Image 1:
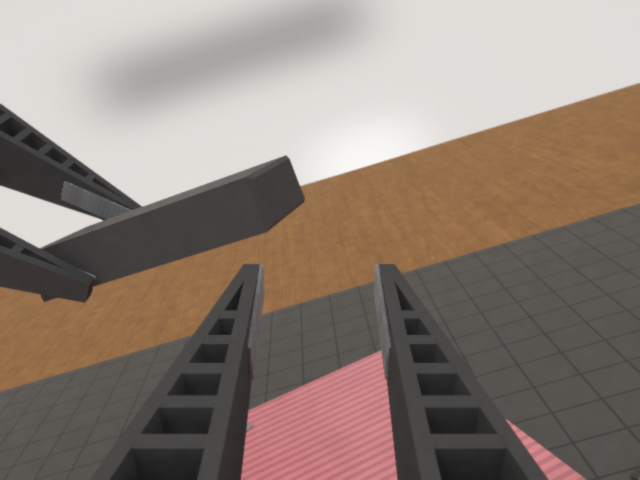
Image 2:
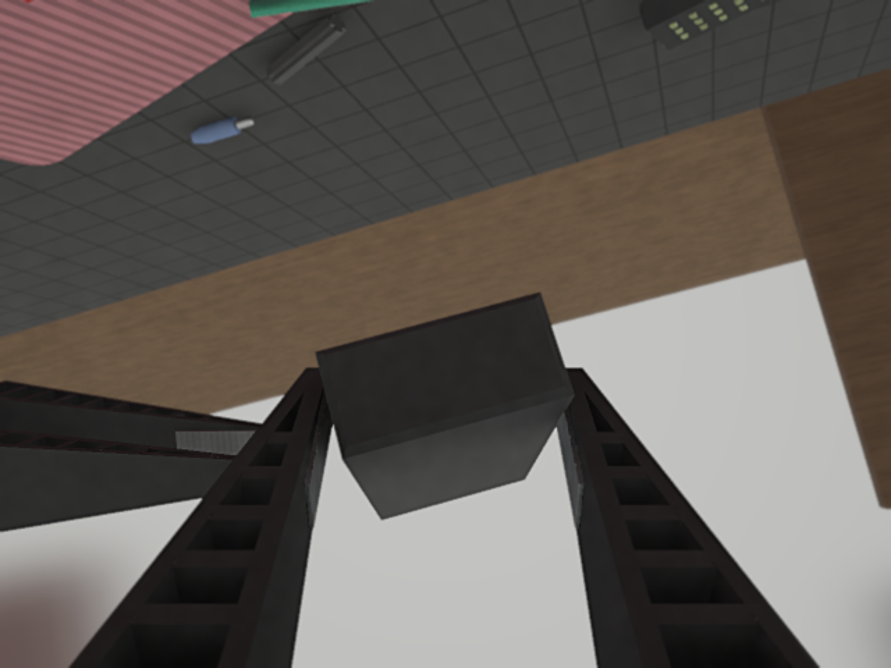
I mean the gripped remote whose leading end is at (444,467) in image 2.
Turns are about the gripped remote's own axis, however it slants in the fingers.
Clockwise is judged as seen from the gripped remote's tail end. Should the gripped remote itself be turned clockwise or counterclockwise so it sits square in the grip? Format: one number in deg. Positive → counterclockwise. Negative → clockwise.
-16
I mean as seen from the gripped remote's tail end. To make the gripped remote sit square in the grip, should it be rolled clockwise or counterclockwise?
Clockwise
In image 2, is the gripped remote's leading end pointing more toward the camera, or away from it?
Away
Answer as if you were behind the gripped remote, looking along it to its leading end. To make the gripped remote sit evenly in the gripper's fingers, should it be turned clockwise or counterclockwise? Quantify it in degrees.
Clockwise, 16°
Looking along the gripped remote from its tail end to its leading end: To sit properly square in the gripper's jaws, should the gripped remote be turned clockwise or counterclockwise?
Clockwise
